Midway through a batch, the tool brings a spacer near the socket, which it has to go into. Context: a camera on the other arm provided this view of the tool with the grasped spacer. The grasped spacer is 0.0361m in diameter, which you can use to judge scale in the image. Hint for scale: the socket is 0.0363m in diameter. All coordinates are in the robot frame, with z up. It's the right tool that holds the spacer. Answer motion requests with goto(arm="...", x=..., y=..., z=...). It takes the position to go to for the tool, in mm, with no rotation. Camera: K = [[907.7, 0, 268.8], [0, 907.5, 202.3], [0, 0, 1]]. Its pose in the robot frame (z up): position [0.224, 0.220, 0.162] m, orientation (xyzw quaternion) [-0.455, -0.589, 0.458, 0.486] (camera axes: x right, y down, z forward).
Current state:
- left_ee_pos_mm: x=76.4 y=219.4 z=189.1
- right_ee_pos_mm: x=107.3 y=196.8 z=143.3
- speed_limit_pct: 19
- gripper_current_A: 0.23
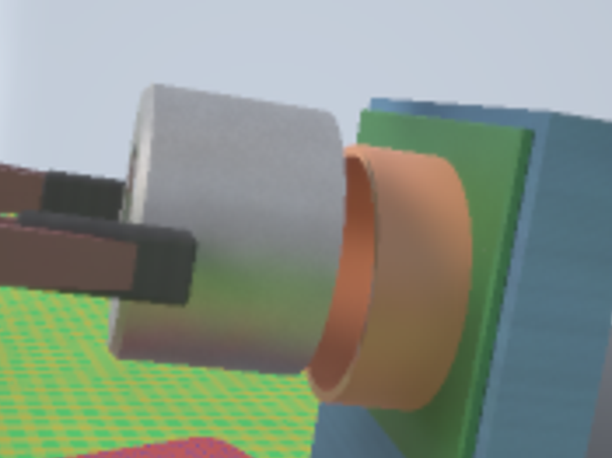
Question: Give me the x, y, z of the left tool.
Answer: x=76.4 y=219.4 z=189.1
